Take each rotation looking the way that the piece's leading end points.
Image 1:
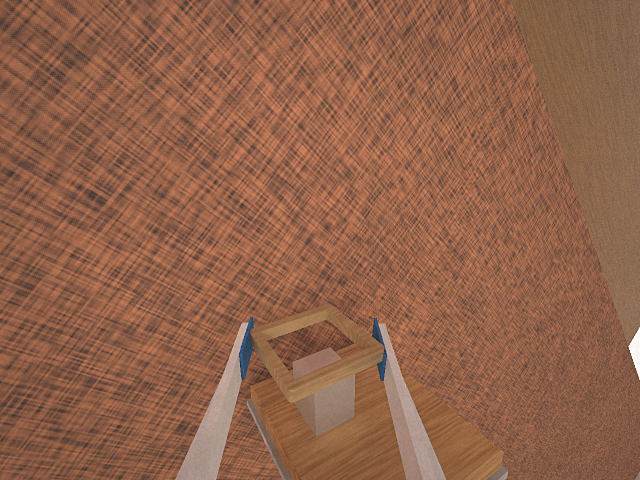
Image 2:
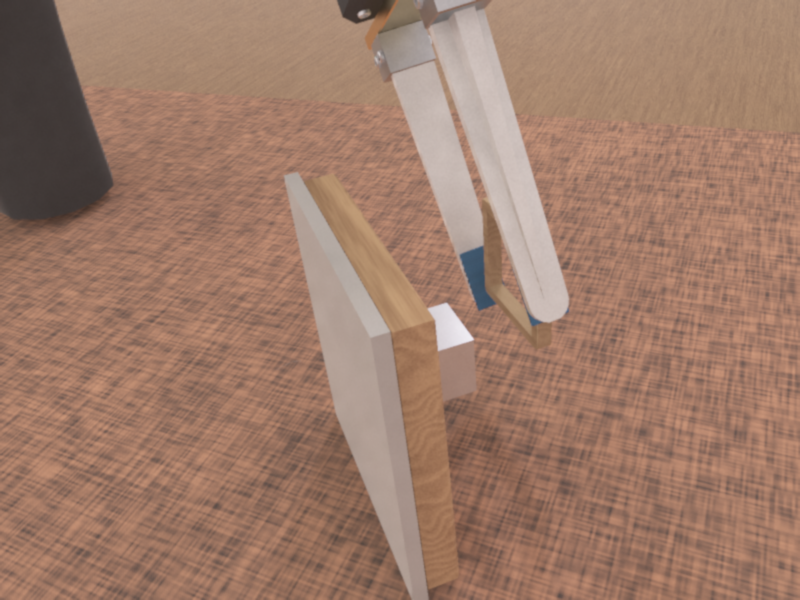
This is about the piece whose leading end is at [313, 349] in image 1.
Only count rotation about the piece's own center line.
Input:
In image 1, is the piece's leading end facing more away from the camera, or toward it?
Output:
Away

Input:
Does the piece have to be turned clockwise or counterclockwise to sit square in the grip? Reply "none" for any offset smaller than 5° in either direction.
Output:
Clockwise
